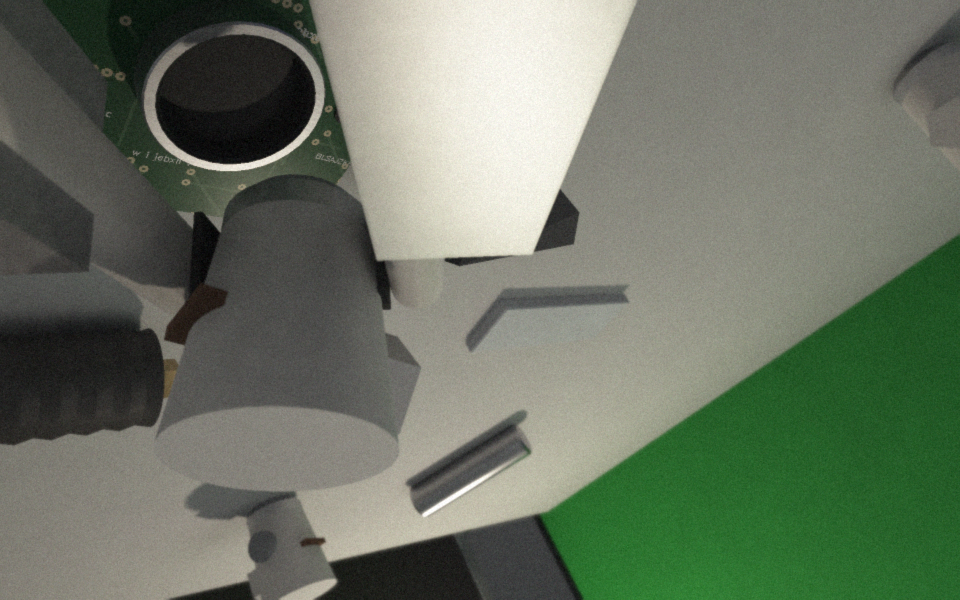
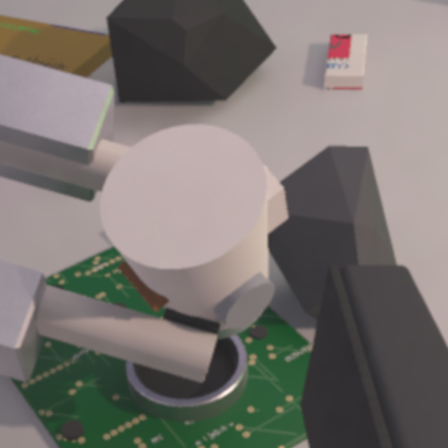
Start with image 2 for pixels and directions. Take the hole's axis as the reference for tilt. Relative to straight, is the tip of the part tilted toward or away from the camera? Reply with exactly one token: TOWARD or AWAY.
AWAY
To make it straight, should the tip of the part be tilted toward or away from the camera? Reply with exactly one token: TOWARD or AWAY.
TOWARD
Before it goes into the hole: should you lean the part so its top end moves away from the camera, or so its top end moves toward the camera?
away
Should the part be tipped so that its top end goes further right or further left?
right
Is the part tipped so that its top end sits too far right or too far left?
left
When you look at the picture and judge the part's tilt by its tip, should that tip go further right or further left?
The tip should go further left.
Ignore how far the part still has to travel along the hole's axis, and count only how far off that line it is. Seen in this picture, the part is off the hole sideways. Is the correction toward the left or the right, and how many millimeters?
Toward the left, 10.8 mm
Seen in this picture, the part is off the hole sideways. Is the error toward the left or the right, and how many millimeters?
Toward the right, 10.8 mm
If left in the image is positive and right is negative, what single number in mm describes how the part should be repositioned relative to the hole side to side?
+10.8 mm
